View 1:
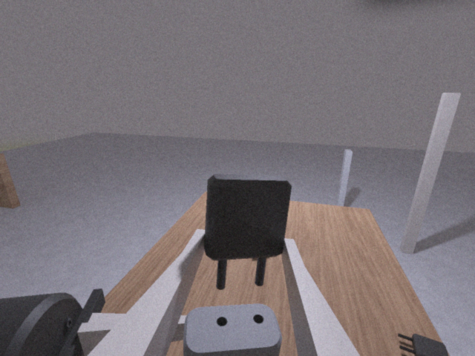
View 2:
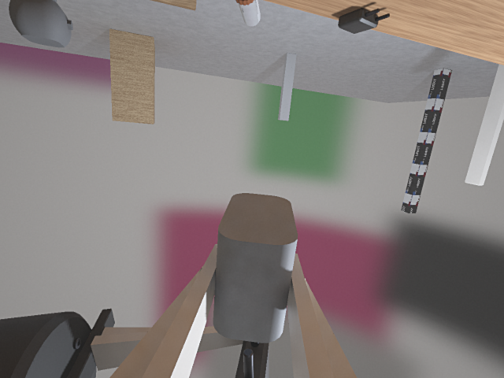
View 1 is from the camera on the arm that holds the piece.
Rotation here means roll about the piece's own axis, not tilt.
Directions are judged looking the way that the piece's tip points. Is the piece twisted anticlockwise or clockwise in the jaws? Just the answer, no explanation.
Anticlockwise

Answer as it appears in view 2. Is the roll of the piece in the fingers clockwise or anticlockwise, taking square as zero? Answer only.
Clockwise

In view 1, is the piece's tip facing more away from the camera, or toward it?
Away
